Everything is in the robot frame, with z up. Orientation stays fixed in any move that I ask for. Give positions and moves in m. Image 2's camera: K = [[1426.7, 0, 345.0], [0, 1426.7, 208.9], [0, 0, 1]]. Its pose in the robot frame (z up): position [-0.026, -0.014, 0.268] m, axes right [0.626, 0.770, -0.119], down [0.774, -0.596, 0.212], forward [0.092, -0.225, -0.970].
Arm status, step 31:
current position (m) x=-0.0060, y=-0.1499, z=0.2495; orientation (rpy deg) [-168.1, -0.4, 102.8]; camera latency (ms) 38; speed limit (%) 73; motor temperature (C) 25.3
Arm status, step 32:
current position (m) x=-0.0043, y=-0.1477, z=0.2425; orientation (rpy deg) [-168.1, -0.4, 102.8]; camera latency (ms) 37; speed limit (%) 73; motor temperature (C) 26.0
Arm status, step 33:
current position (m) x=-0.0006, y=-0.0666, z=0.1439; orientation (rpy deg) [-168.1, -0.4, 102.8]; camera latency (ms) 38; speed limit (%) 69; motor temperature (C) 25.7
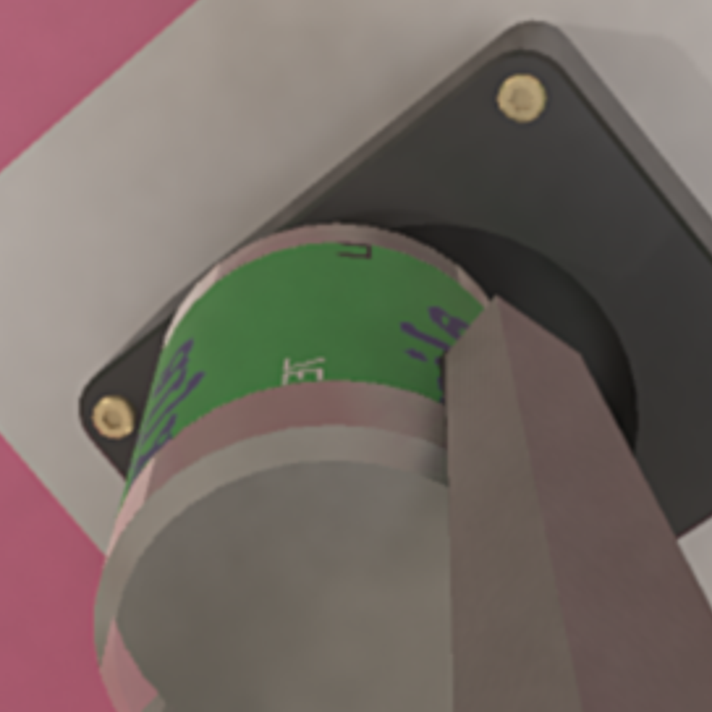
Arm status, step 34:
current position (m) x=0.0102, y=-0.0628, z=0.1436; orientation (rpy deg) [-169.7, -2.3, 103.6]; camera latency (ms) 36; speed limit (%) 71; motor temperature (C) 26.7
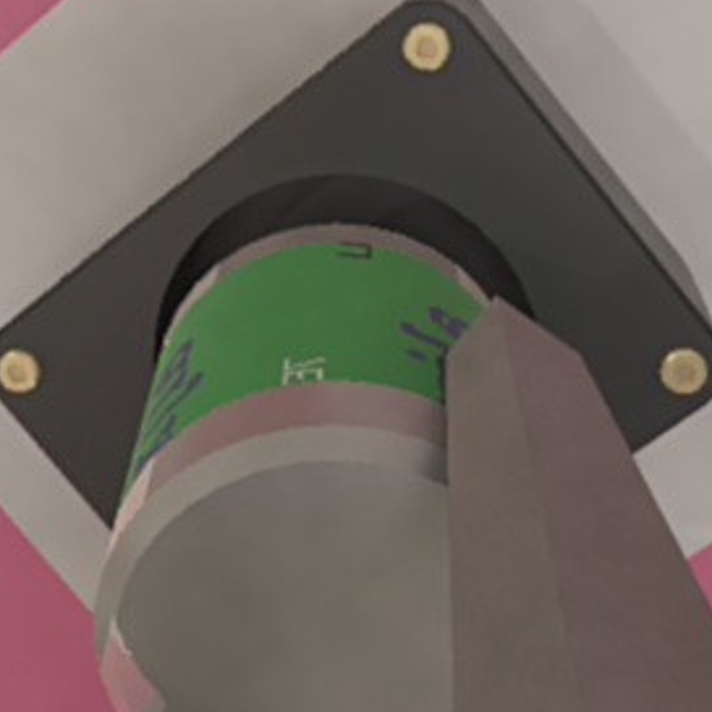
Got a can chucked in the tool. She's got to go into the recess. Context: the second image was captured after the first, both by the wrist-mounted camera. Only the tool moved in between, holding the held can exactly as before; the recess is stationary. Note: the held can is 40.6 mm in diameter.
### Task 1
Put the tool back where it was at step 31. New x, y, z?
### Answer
x=-0.0060, y=-0.1499, z=0.2495
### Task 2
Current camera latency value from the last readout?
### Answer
36 ms
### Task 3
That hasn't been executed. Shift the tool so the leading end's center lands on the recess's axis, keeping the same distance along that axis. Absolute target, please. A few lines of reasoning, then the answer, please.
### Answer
Now at x=0.0102, y=-0.0628, z=0.1436
Move by x=0.0002, y=0.0000, z=0.0000
x: 0.0102 + 0.0002 = 0.0104
y: -0.0628 + 0.0000 = -0.0628
z: 0.1436 + 0.0000 = 0.1436
Final answer: x=0.0104, y=-0.0628, z=0.1436
